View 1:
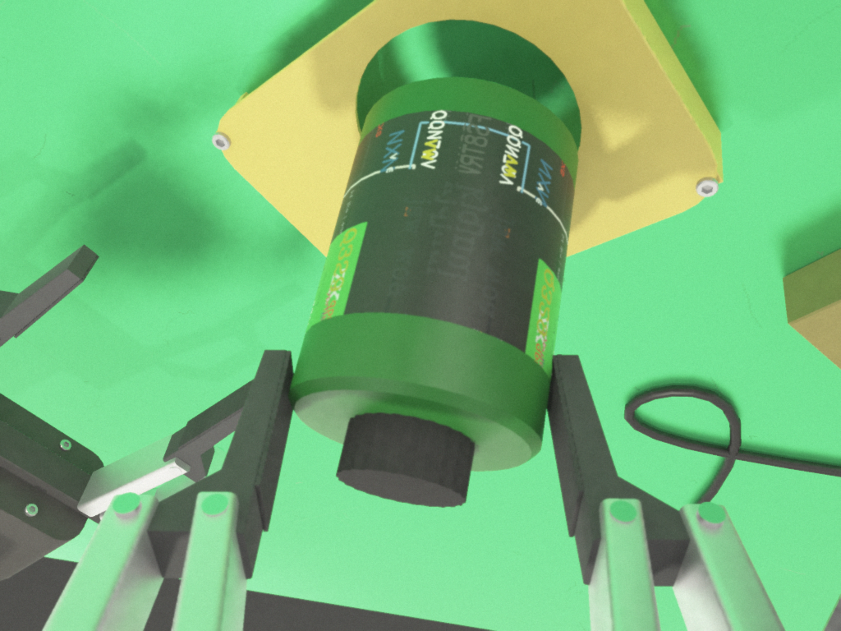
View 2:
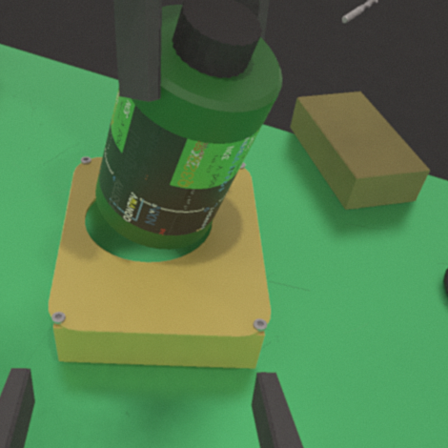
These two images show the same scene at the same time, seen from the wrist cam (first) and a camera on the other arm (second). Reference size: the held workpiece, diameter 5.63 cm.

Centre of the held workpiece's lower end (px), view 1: [469, 149]
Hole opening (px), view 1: [465, 129]
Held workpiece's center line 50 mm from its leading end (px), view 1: [435, 320]
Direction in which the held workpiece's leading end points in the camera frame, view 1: [0.19, -0.89, 0.42]
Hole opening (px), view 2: [148, 218]
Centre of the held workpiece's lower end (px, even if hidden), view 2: [153, 203]
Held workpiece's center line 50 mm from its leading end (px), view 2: [186, 116]
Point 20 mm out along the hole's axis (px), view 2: [149, 182]
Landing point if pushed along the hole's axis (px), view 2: [153, 216]
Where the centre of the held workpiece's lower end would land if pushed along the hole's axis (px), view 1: [474, 132]

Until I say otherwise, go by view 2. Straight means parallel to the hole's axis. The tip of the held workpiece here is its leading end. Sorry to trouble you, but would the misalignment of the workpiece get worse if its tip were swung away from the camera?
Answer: Yes

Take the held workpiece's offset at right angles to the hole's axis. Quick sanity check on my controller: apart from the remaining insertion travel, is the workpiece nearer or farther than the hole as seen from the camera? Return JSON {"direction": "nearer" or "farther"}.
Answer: {"direction": "farther"}

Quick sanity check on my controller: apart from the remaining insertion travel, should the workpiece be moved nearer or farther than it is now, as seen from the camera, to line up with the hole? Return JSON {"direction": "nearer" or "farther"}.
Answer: {"direction": "nearer"}

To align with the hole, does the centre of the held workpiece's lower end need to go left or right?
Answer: Left

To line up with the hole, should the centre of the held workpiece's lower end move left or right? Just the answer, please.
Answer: Left

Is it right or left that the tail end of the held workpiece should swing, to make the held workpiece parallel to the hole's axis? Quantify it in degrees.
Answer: Left, 13.3 degrees

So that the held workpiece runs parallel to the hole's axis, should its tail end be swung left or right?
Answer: Left
